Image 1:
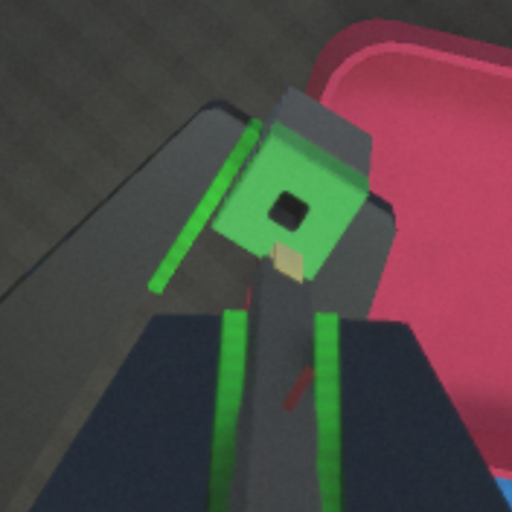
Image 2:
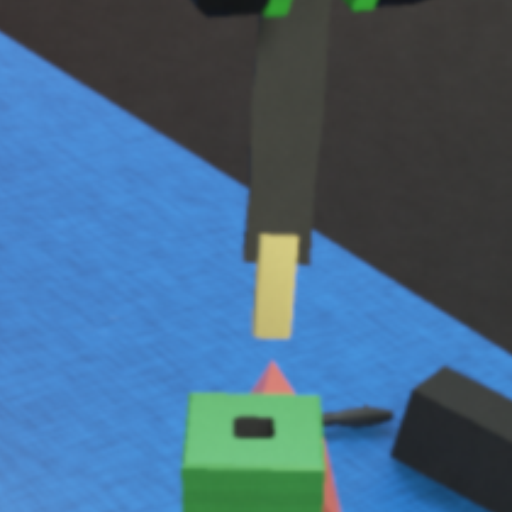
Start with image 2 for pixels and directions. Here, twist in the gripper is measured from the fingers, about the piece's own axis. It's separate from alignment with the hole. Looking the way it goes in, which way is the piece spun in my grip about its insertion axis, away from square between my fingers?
Clockwise
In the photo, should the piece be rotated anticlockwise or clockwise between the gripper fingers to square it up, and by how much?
It should be rotated 28° anticlockwise between the fingers.
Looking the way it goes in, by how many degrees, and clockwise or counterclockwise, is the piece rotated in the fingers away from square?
It's rotated 28° clockwise away from square.
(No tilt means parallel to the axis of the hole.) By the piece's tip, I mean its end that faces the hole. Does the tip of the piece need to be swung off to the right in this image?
Yes.
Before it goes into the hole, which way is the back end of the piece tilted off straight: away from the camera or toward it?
The back end is tilted 3° away from the camera.
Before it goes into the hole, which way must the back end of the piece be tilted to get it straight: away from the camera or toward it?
The back end must be tilted 3° toward the camera.
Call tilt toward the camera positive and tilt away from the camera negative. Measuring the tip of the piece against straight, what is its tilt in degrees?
+3°
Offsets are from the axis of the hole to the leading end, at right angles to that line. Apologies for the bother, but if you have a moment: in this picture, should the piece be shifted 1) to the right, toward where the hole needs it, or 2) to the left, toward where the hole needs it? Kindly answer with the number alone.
2
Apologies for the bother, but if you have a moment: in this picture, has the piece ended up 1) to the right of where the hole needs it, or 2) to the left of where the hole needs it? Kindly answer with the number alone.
1
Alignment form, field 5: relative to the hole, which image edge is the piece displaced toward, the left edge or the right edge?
Right edge
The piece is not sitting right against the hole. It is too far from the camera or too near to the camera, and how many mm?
Too near to the camera, by 2.3 mm.
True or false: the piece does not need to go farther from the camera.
False
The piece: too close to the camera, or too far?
Too close
